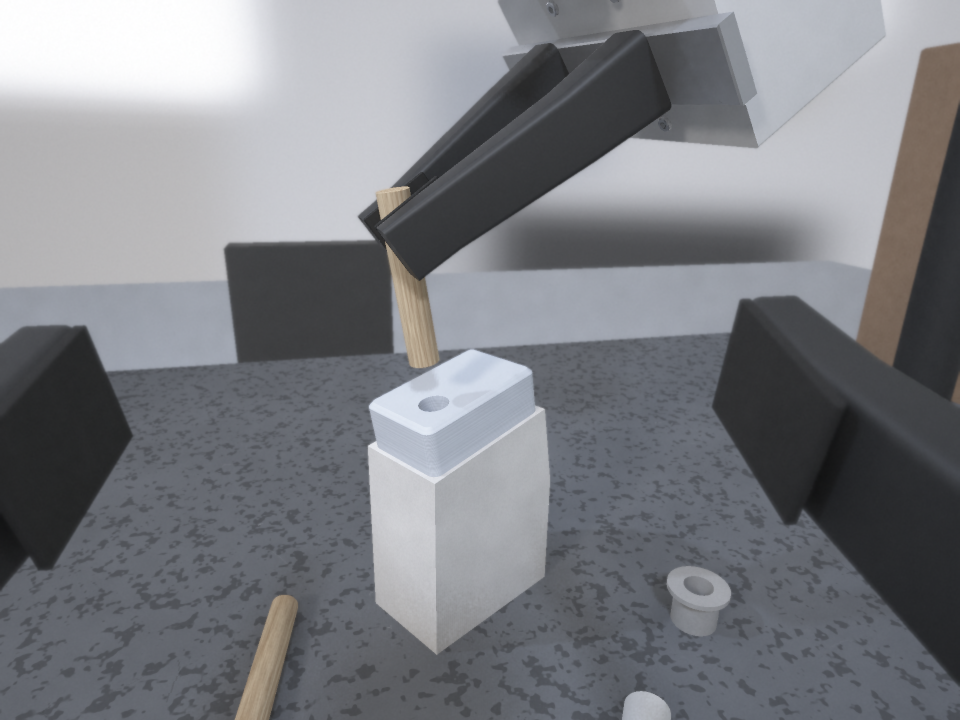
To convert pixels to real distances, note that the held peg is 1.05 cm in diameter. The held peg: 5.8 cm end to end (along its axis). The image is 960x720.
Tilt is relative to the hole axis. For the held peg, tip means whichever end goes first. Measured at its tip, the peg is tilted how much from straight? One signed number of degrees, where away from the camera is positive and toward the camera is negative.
-2°
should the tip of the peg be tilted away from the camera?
yes
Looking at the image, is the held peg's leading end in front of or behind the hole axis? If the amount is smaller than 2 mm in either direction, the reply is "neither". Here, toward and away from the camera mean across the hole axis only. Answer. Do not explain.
neither
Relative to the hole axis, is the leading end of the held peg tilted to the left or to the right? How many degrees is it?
Right, 1 degree
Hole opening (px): [433, 403]
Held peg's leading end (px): [424, 361]
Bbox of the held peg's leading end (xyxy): [409, 355, 439, 367]
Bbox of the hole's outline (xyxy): [418, 395, 449, 411]
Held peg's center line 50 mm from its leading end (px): [397, 216]
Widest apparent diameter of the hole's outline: 31 px
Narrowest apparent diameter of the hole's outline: 15 px
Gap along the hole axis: 0.0171 m
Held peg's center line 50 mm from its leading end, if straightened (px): [400, 216]
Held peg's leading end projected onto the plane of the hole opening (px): [431, 404]
